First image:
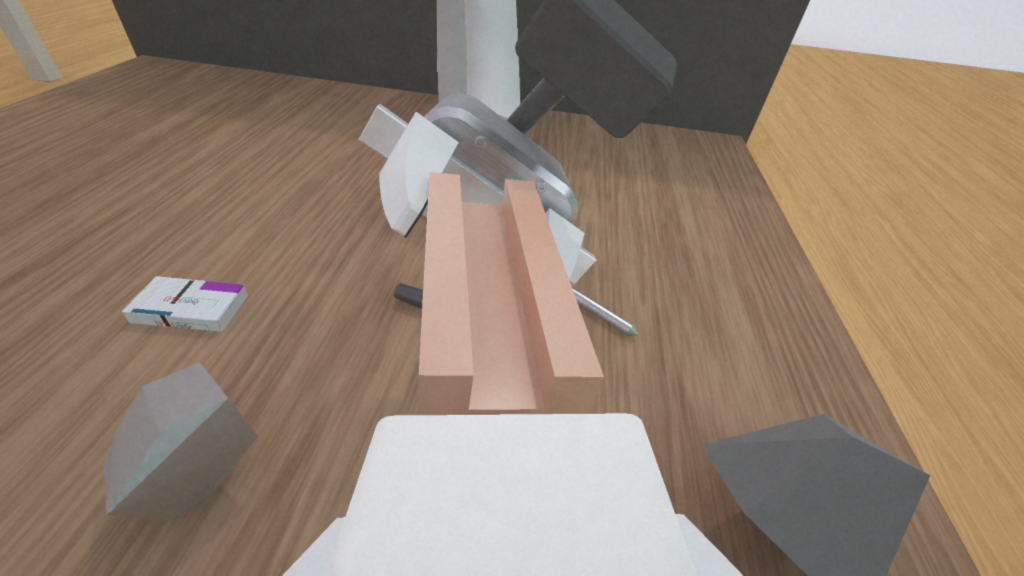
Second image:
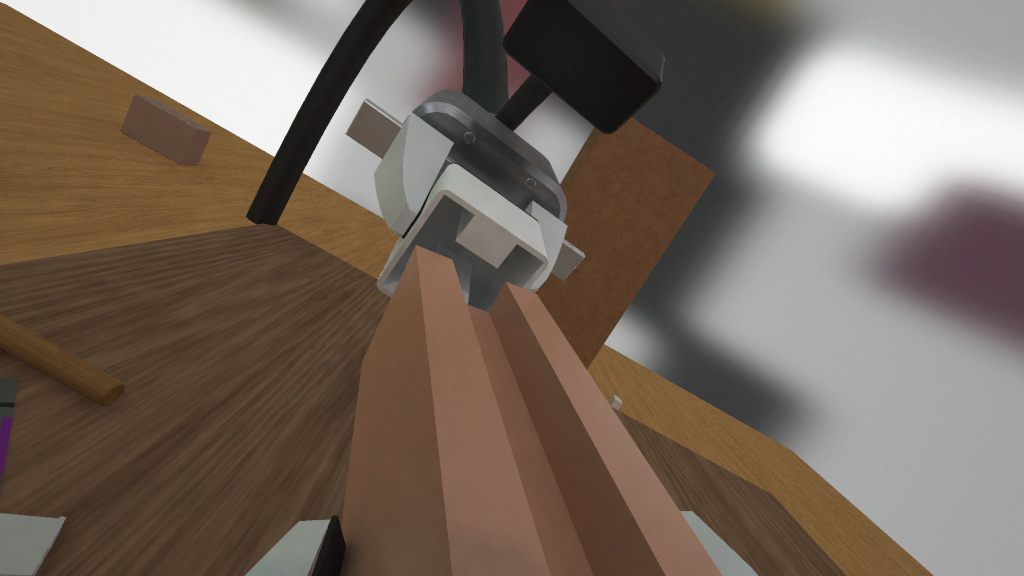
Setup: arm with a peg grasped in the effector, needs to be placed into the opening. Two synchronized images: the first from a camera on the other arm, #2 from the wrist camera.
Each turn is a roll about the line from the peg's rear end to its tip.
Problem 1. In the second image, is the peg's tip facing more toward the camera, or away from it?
Away

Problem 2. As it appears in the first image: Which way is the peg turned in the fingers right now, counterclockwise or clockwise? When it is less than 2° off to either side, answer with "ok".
Counterclockwise
